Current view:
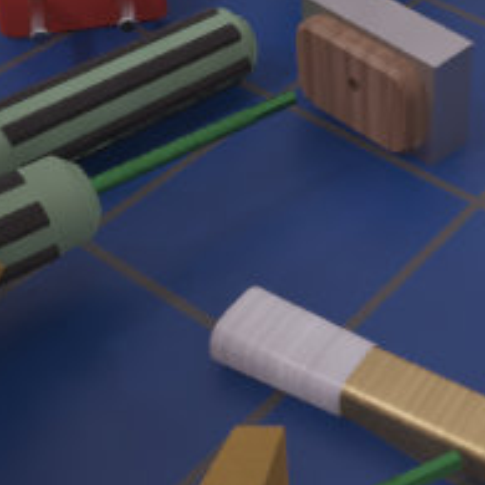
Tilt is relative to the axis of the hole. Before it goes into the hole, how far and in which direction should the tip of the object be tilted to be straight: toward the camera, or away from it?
5° away from the camera

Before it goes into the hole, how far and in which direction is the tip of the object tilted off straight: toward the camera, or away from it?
5° toward the camera

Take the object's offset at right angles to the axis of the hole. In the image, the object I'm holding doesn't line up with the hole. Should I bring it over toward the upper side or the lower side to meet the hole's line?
lower

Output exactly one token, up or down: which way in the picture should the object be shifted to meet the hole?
down

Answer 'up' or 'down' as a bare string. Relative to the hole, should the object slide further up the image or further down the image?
down

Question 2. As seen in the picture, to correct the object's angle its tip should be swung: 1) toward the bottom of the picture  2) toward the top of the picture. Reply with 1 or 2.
2

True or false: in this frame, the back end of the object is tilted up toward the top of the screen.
True
